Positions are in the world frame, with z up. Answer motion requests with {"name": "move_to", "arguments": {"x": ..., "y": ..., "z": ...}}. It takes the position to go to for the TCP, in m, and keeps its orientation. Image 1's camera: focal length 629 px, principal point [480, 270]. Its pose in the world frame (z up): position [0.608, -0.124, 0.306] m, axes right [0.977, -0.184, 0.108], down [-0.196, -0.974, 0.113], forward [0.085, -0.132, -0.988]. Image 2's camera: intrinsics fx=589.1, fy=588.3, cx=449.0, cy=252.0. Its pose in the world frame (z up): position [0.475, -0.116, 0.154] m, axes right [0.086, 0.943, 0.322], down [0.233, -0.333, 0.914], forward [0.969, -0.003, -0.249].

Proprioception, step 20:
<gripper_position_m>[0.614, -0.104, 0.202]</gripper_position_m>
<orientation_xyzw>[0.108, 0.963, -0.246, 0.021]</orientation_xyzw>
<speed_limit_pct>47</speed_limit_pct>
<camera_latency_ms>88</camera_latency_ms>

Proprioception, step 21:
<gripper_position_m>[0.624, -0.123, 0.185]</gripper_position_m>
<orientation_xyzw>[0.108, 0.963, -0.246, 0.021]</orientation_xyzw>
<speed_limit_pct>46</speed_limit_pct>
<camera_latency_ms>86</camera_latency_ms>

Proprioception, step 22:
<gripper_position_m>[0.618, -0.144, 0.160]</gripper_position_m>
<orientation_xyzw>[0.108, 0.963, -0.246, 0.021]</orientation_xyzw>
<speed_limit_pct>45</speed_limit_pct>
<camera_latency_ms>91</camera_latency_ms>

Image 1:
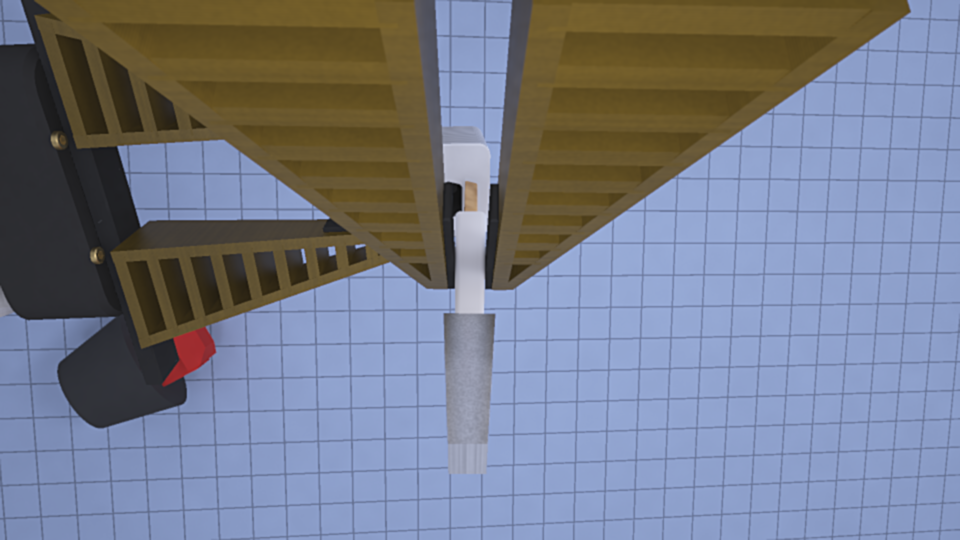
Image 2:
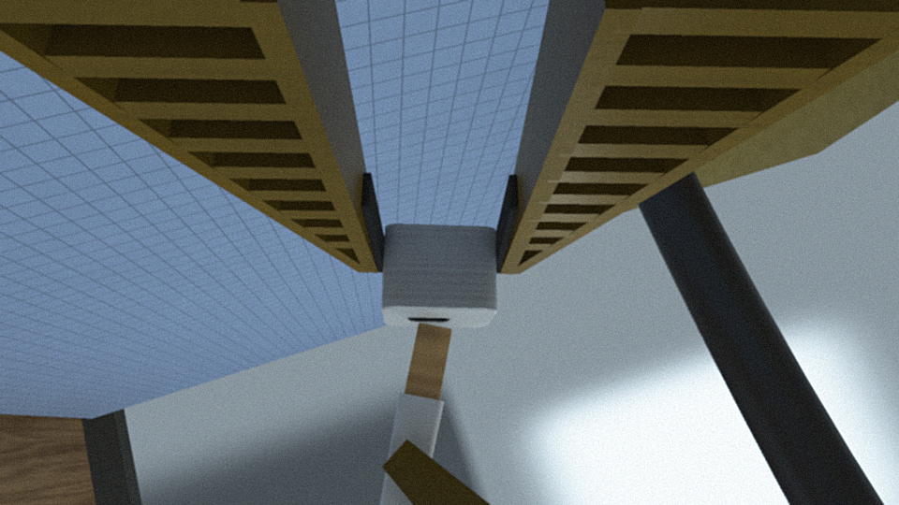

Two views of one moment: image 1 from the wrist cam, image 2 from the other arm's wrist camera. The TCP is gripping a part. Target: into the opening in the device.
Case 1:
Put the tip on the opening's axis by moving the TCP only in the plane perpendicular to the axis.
{"name": "move_to", "arguments": {"x": 0.613, "y": -0.145, "z": 0.159}}
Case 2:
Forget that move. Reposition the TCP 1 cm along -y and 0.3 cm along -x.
{"name": "move_to", "arguments": {"x": 0.615, "y": -0.154, "z": 0.160}}
